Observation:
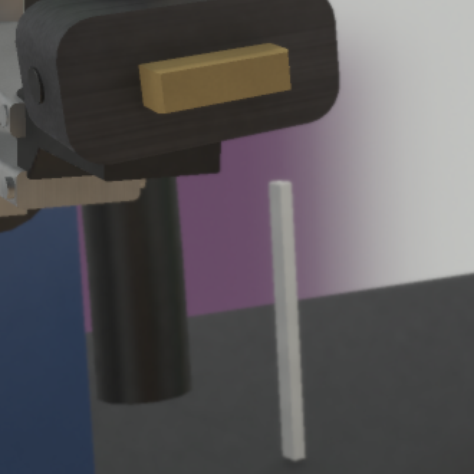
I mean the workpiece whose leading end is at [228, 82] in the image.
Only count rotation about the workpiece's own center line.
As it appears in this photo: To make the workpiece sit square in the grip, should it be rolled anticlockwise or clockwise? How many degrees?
8° clockwise

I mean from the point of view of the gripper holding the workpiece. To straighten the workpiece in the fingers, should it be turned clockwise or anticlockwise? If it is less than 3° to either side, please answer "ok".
Anticlockwise

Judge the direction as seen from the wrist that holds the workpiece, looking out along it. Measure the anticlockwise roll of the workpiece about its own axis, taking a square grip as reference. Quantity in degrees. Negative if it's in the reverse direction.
-8
